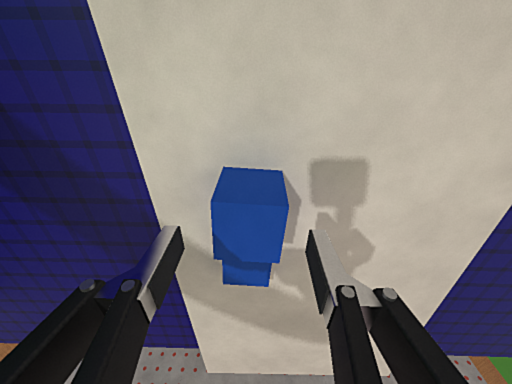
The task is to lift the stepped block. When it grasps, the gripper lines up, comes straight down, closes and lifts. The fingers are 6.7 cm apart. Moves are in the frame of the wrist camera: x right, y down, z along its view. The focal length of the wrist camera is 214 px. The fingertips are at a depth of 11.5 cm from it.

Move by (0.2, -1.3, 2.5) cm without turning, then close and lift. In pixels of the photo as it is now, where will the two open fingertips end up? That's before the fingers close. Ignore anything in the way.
(198, 209) and (300, 211)

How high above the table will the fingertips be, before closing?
3.8 cm

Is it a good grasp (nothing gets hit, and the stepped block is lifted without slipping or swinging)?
Yes.

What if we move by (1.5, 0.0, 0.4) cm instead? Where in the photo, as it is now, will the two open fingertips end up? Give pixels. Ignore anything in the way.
(212, 236) and (333, 239)

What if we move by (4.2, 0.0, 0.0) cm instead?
(260, 237) and (385, 240)

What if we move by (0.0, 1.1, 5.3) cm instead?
(205, 236) and (291, 239)

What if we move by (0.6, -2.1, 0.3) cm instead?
(195, 198) and (316, 201)
